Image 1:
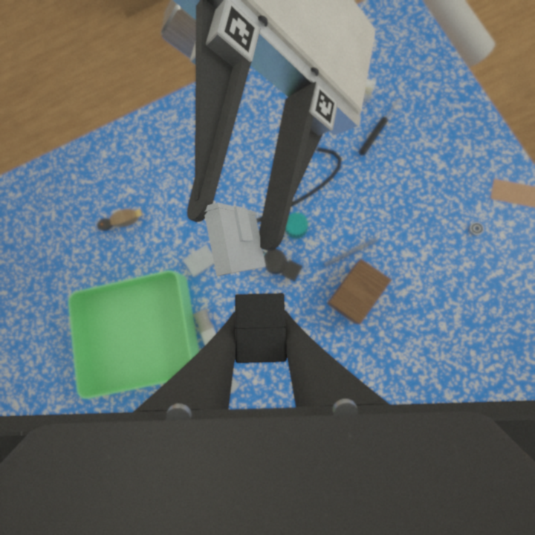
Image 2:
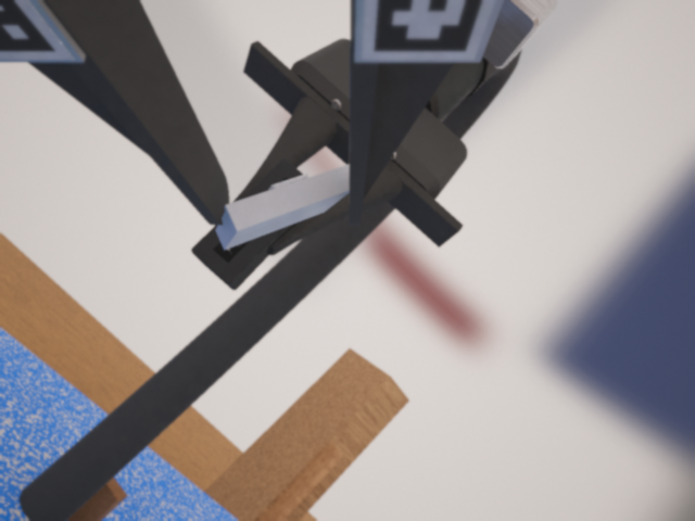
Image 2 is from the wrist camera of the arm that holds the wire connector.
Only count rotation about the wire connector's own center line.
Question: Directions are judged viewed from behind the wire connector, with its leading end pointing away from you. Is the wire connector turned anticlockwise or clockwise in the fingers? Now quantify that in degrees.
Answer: 27° anticlockwise
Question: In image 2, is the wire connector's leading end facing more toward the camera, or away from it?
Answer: away
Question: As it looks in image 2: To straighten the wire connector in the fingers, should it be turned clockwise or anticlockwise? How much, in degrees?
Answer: 27° clockwise
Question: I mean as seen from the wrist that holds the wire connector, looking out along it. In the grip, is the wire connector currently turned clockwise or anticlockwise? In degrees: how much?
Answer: 27° anticlockwise
